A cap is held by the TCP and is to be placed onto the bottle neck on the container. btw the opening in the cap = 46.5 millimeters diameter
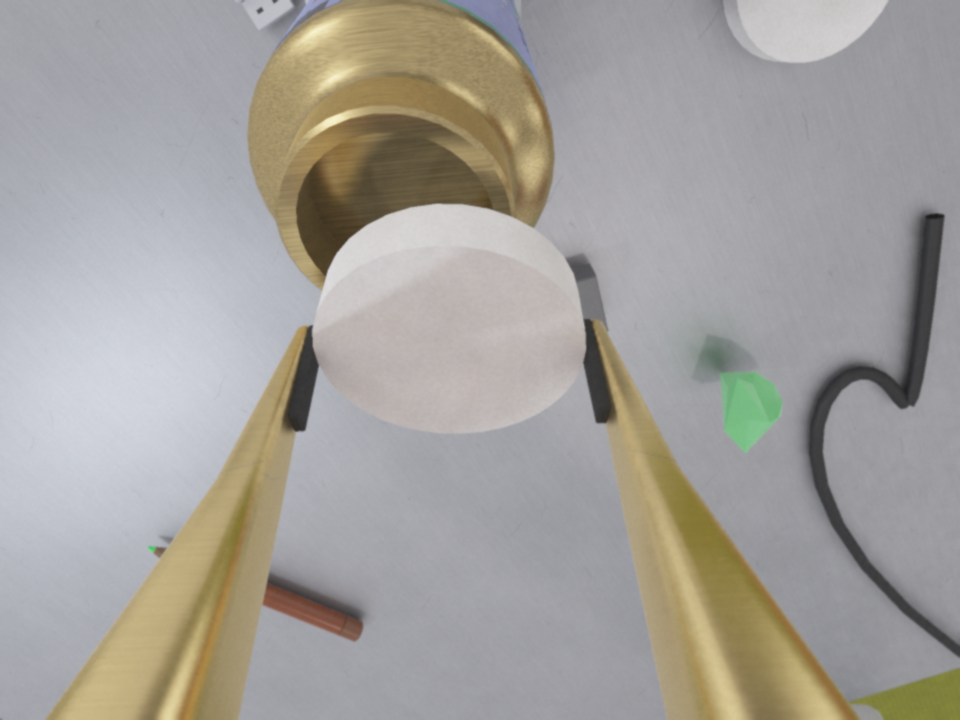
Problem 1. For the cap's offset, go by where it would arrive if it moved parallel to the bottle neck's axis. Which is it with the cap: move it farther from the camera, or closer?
Move it closer to the camera, 14.9 mm.
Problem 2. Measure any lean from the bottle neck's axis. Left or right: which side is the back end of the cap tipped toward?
Left
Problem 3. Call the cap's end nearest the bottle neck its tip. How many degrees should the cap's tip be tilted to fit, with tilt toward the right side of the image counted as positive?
-2°
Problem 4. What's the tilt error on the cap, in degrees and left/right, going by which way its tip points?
2° right
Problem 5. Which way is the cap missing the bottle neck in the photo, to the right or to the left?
It's missing it to the right.
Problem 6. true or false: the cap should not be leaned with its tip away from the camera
false
